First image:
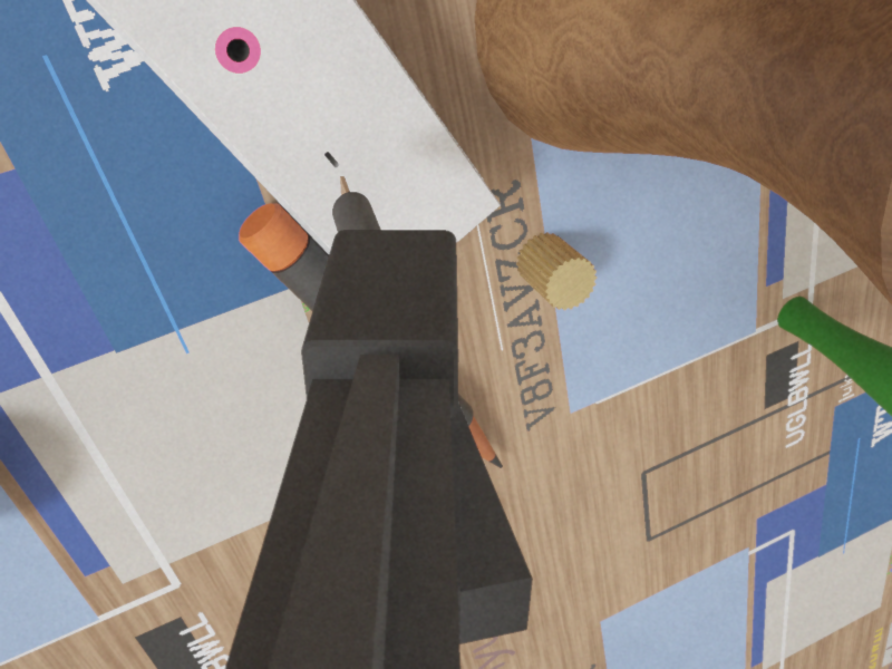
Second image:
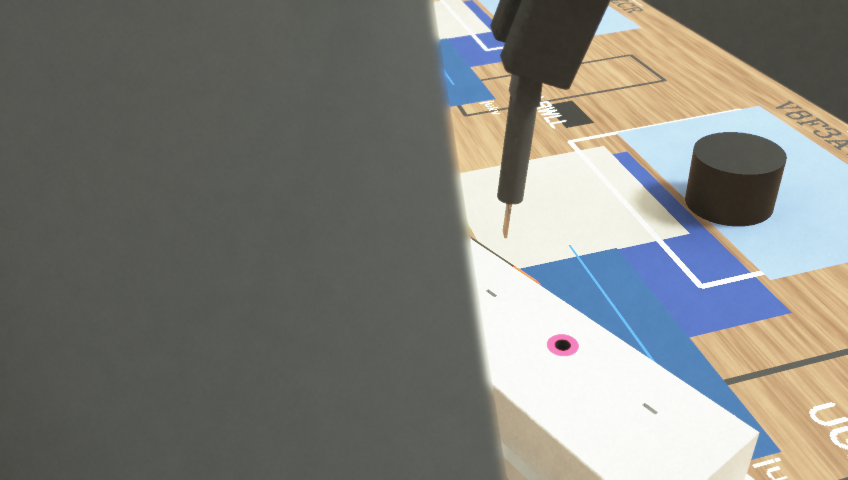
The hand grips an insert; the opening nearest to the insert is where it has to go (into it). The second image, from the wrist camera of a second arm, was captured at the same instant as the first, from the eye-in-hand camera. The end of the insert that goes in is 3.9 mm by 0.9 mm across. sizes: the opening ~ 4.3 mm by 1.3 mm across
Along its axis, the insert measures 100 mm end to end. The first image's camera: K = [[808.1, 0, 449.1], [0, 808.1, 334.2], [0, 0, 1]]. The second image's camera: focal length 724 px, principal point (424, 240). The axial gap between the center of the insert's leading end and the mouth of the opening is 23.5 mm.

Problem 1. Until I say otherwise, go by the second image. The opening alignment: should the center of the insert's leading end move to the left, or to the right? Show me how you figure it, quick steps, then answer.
Tip at (504, 234), opening at (491, 293)
Gap along the axis ≈ 23.5 mm
Pushed straight in, it lands at (505, 298)
Its miss has a component of 13.7 px to the right
Scale that way ≈ 3.35 px/mm
Offset = 13.7 / 3.35 = 4.1 mm
Final answer: Left
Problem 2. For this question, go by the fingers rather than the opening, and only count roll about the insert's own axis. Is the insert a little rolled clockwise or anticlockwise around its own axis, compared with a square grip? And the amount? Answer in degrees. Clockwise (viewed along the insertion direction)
0°
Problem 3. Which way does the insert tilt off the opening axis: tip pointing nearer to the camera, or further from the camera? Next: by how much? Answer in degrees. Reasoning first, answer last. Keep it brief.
If it were straight, the insert would be seen about 54° from end-on
It's seen about 58° from end-on
Its back end leans 58 - 54 = 4° further from the camera, so its tip points nearer to the camera
Final answer: Nearer, 4°
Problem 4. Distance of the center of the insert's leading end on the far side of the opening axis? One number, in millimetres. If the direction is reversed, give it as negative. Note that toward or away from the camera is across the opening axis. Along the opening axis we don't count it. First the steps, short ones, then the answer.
The second image: tip at (504, 234), opening at (491, 293)
The first image: tip at (342, 185), opening at (331, 159)
Let g be the gap along the axis, d the offset away from the second image's camera, and s the offset to the right in the second image
s ≈ 4.1 mm
In the second image it looks 16.3 mm out along the axis: 0.76 g + 0.65 d - 0.01 s = 16.3
In the first image it looks -1.5 mm across the axis (right is positive): -0.65 d - 0.76 s = -1.5
Solving: g = 23.6 mm, d = -2.5 mm
Final answer: -2.5
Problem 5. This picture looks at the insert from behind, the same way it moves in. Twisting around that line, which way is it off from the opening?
Clockwise.
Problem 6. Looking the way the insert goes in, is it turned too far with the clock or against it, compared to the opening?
With it
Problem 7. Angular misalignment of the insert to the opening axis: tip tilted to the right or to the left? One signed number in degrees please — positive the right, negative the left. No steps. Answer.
-7
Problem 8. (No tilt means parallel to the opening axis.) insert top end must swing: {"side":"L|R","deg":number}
{"side":"L","deg":7}
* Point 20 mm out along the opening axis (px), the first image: (357, 191)
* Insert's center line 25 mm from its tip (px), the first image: (363, 244)
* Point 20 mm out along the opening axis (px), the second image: (490, 239)
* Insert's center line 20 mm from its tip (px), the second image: (513, 171)
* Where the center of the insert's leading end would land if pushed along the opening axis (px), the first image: (313, 148)
